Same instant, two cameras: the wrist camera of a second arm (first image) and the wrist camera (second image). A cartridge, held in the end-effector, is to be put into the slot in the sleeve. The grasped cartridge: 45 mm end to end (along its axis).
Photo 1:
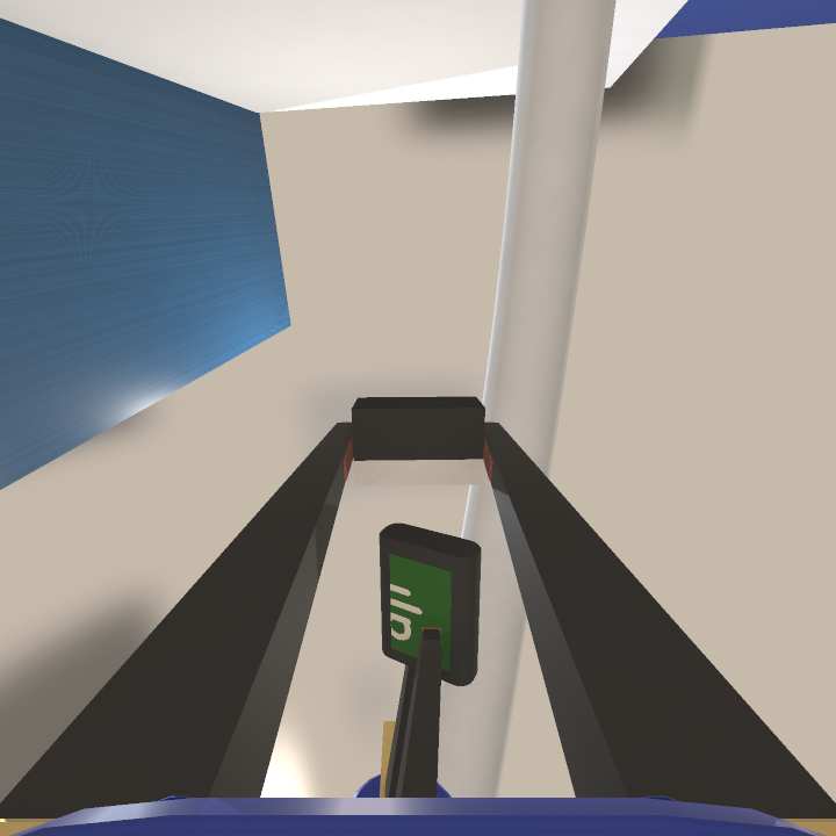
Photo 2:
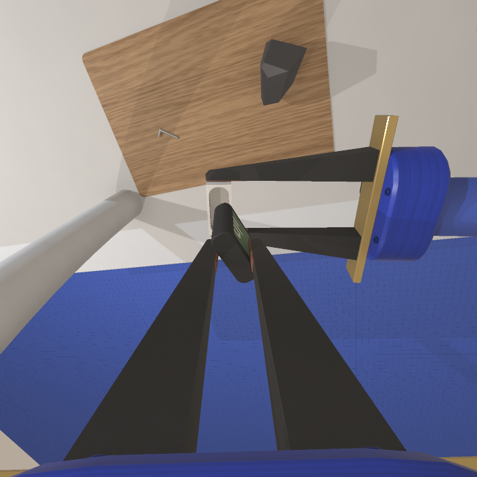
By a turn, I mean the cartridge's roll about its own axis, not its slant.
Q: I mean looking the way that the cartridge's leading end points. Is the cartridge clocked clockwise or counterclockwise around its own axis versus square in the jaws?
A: Counterclockwise

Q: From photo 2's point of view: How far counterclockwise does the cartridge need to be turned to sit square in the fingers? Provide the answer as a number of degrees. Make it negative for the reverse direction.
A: -30
